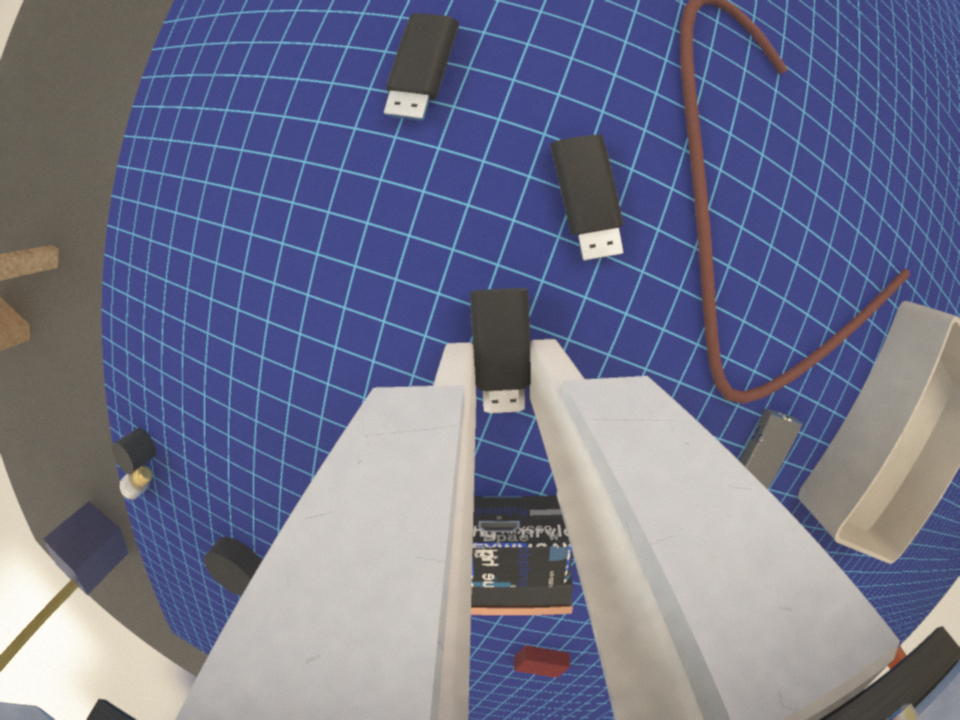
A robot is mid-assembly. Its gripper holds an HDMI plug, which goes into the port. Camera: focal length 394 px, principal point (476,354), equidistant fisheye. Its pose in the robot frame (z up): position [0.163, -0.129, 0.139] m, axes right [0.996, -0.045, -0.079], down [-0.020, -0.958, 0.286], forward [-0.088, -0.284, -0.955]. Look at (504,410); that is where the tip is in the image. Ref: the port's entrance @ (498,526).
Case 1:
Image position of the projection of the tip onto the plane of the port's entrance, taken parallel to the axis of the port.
(505,515)
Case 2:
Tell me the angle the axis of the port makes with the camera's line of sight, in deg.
48°
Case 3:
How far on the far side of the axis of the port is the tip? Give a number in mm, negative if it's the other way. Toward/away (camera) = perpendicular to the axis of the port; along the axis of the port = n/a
6.9
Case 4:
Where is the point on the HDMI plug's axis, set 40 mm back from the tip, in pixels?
(499,293)
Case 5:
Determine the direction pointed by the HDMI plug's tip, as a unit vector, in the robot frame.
[0.02, -1.00, 0.02]
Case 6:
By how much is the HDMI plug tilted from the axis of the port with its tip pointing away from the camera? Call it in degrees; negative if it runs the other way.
-1
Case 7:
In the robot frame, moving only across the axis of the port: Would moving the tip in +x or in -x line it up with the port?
-x
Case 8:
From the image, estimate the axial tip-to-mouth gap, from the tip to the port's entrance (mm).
46.8 mm
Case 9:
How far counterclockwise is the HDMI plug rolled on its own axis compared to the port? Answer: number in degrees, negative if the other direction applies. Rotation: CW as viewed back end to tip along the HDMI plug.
4
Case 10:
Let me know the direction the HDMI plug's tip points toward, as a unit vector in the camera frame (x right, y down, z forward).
[0.06, 0.96, 0.26]
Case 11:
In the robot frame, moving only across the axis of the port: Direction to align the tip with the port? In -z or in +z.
+z
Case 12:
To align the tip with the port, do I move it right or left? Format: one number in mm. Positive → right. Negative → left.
-2.7
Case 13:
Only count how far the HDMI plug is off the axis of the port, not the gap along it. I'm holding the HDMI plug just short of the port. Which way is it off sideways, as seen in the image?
Right.
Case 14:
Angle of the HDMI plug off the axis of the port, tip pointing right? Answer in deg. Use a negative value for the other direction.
1
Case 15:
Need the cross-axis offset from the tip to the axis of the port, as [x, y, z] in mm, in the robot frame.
[-2.5, 0.0, 7.0]
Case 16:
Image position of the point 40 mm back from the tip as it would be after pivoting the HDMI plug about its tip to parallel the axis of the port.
(501,293)
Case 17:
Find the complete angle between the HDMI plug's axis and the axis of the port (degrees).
1°
